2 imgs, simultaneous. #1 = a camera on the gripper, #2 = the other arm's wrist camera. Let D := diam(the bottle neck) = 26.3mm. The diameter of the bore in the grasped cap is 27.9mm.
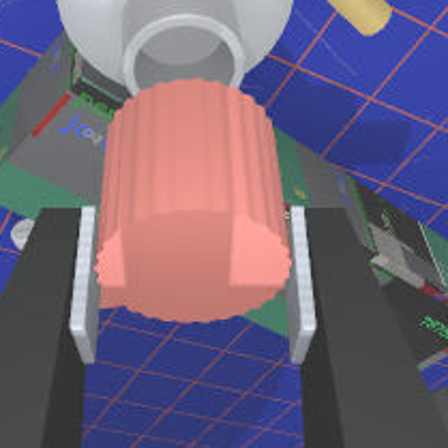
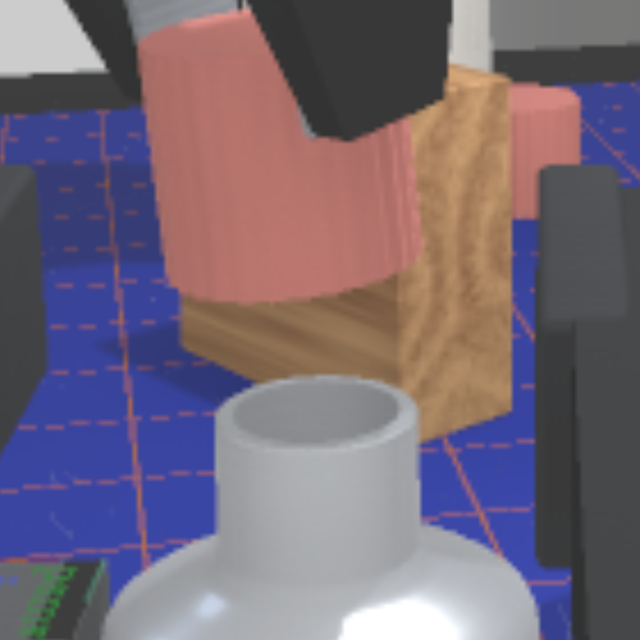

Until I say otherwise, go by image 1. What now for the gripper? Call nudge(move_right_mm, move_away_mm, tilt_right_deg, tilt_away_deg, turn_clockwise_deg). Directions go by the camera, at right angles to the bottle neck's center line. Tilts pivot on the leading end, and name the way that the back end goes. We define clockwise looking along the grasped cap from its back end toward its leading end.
nudge(0.4, -2.5, 3, -3, 0)
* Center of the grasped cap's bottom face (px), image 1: [190, 143]
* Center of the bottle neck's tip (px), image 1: [184, 69]
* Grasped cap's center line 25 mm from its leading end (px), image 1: [192, 247]
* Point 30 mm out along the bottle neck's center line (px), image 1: [194, 166]
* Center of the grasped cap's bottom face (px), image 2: [295, 260]
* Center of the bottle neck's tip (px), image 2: [316, 410]
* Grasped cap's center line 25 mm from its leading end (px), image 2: [273, 68]
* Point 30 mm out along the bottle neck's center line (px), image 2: [310, 186]
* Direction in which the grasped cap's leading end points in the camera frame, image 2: [0.08, 0.97, 0.21]
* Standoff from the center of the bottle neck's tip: 20.7 mm
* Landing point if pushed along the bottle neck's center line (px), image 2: [299, 415]
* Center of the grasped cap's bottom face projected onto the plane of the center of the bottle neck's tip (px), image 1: [183, 79]
